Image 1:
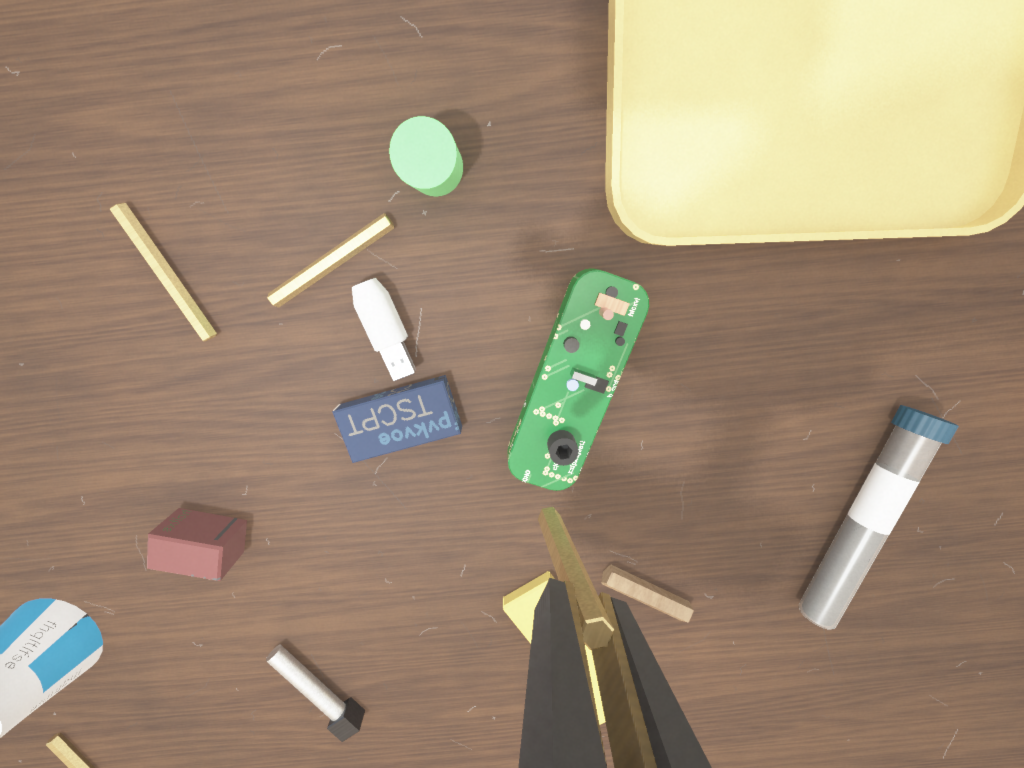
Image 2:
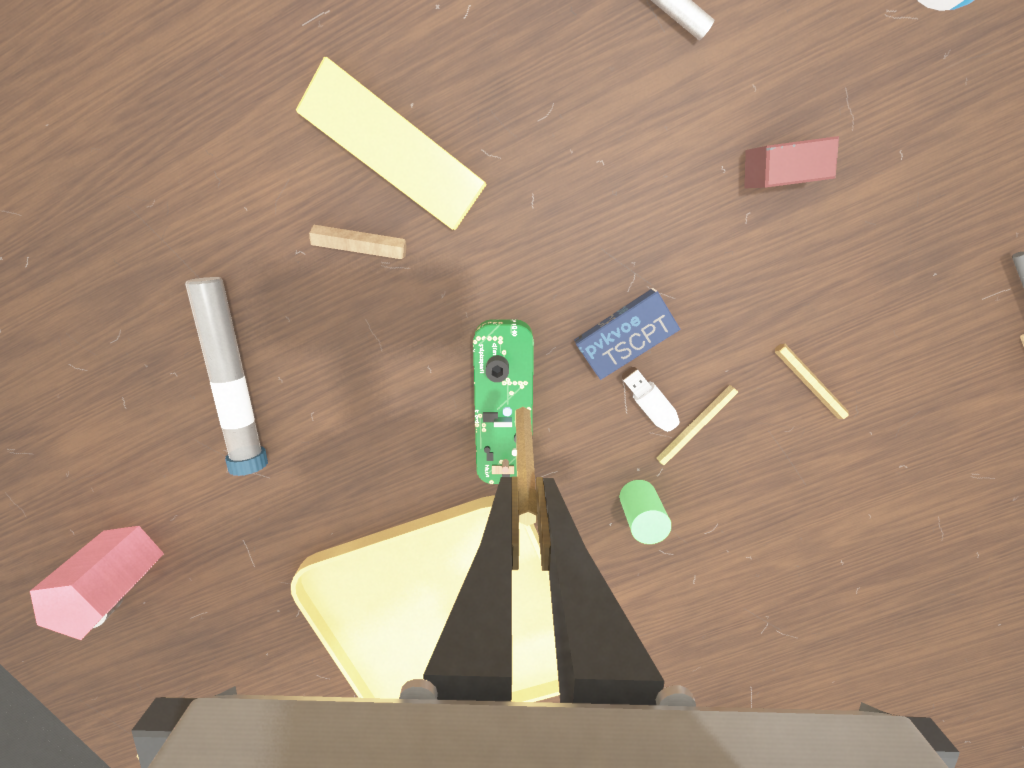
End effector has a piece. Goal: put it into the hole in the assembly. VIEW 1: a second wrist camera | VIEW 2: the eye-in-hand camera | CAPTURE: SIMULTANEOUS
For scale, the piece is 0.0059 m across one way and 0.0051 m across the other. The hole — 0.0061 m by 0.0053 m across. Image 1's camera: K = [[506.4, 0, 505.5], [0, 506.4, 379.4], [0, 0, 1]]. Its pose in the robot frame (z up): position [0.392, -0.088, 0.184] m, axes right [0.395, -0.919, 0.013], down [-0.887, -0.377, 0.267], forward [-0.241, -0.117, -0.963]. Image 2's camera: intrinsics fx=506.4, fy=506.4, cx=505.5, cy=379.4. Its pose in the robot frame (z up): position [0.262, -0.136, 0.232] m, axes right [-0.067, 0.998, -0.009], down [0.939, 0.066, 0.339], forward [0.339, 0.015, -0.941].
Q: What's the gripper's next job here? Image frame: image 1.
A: Swing the piece's tail end 5° left and 9° away from the camera, pivoting on its tip. Shift the piece 9 mm right and 5 mm away from the camera. Then slide it straight in.
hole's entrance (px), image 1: (564, 452)
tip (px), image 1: (548, 516)
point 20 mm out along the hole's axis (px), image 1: (571, 478)
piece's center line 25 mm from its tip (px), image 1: (566, 560)
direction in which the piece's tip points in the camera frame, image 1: [-0.07, -0.10, 0.99]
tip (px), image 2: (522, 412)
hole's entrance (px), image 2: (497, 371)
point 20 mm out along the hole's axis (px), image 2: (495, 387)
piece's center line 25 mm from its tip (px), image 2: (524, 457)
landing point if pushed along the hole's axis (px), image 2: (520, 370)
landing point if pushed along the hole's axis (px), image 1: (535, 445)
